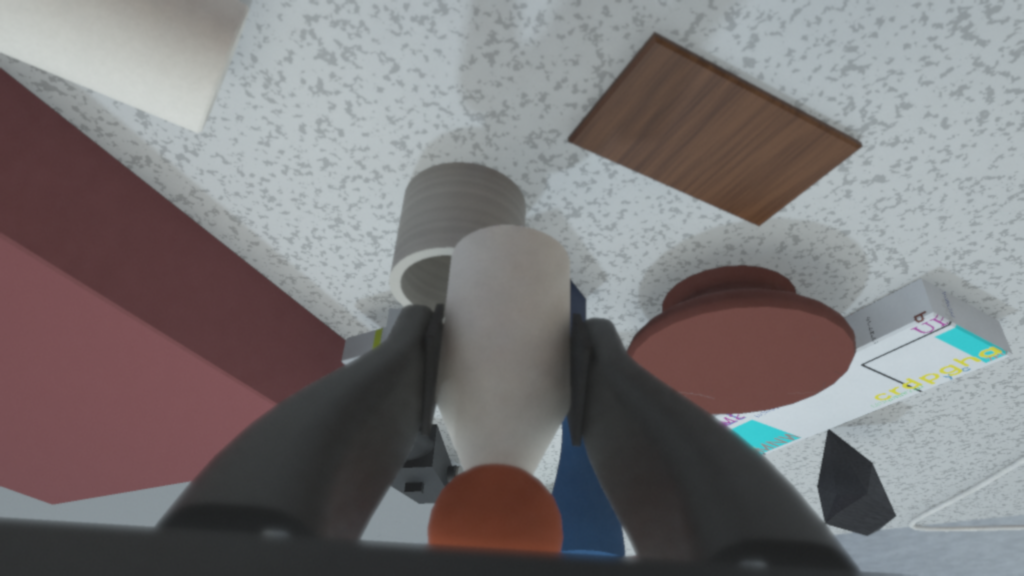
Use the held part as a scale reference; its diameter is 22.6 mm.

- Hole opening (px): x=455, y=289
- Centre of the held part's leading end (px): x=510, y=261
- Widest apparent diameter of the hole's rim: 111 px
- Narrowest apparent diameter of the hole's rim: 63 px
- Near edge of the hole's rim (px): x=457, y=255
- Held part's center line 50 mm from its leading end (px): x=495, y=525
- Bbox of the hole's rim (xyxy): [400, 254, 511, 319]
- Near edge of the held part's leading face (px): x=515, y=225
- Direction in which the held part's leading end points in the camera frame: [0.04, -0.81, 0.58]
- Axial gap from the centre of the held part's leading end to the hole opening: 1.3 mm
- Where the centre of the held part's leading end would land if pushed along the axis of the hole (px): x=511, y=256
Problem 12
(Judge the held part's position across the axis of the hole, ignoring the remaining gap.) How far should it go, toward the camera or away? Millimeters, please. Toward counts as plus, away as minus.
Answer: -12.6 mm
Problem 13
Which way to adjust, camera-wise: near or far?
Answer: Far.
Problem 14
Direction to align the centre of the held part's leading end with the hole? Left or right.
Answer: Left
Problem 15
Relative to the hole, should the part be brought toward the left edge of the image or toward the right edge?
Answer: It should be brought toward the left edge.
